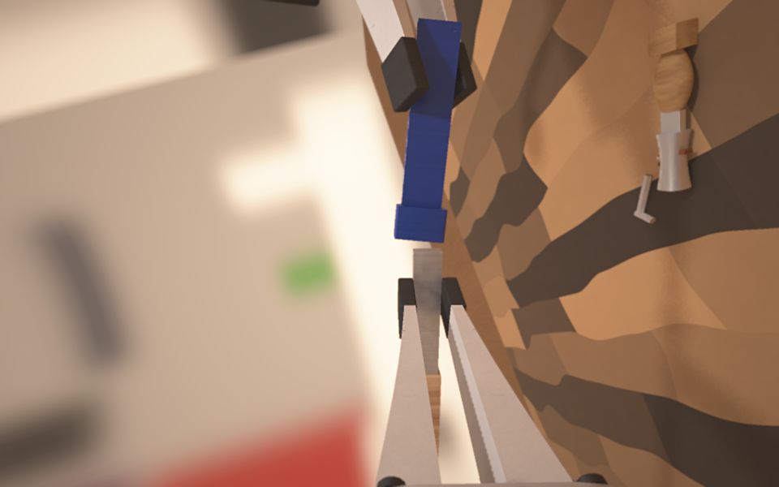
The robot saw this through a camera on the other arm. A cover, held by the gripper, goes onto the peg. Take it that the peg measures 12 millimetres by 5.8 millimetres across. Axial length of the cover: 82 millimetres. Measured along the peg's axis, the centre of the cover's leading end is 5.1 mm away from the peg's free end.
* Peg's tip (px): (427, 250)
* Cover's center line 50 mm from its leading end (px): (430, 112)
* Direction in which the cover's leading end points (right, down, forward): [-0.08, 0.98, 0.18]
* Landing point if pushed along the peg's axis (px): (417, 250)
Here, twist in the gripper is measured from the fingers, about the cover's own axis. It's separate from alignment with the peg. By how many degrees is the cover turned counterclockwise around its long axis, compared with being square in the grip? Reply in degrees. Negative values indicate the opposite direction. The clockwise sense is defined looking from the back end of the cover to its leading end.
-31.3
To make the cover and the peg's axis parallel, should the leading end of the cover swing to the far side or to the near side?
Far side
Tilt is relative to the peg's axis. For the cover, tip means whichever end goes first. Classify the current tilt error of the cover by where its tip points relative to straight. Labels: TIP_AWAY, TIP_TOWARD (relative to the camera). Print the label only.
TIP_TOWARD
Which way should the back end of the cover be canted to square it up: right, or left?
It should be canted left.
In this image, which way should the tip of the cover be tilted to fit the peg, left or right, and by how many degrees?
Right, 4.6 degrees
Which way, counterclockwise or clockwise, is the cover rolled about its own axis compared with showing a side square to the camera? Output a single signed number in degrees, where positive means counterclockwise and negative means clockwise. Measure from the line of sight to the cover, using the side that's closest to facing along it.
6.4
